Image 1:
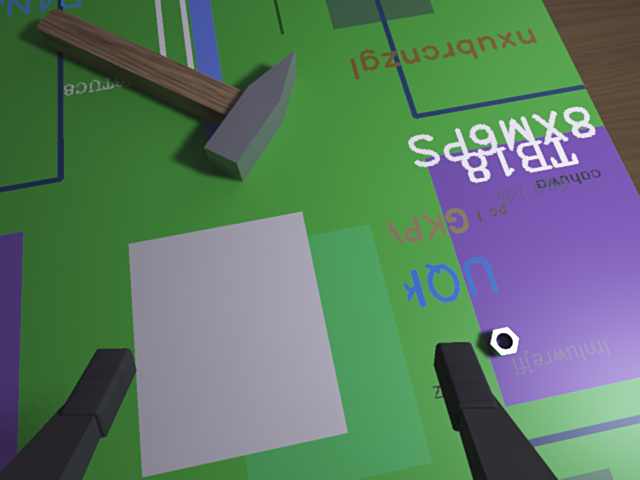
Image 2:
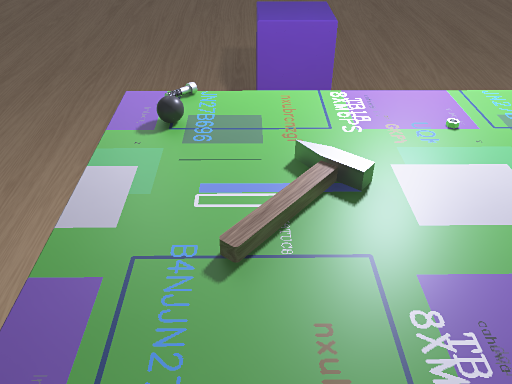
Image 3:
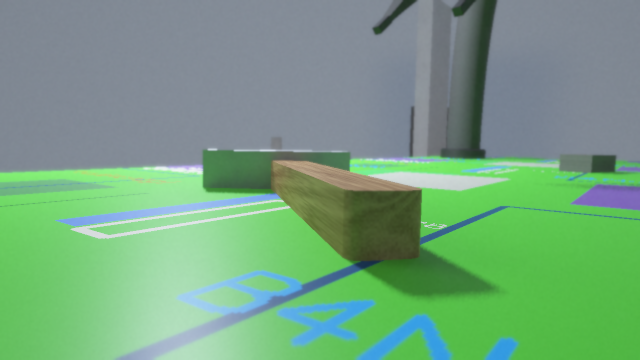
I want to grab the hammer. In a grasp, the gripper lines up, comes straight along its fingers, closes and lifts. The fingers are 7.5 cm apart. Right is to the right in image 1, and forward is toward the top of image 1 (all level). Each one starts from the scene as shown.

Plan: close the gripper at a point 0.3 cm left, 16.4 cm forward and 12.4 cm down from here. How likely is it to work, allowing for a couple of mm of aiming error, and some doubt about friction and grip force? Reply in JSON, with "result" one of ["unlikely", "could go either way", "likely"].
{"result": "unlikely"}

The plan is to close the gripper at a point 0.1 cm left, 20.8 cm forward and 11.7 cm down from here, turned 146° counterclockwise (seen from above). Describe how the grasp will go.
The fingers miss it, and close on air.

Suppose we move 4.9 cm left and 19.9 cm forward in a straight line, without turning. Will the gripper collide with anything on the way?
No
